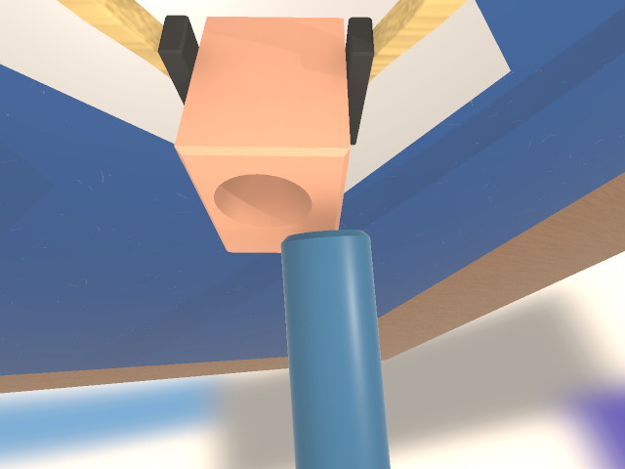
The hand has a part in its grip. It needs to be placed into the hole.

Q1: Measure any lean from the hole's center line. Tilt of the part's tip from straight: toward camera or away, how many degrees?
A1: Toward, 22°
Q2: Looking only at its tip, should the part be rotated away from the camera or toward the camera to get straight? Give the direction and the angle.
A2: Away from the camera, 22°
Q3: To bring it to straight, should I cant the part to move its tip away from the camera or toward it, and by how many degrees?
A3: Tip away from the camera, 22°
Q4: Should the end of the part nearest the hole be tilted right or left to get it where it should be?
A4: right
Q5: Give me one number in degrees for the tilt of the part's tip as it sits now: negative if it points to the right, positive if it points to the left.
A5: +6°
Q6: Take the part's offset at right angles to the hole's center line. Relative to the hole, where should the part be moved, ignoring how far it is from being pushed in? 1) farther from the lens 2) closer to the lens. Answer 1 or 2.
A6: 2
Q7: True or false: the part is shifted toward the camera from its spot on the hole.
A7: False
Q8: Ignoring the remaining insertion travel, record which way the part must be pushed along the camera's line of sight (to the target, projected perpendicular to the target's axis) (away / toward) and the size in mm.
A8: Toward, 5.0 mm
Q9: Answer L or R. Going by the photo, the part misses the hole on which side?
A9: R
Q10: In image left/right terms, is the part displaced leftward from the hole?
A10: No
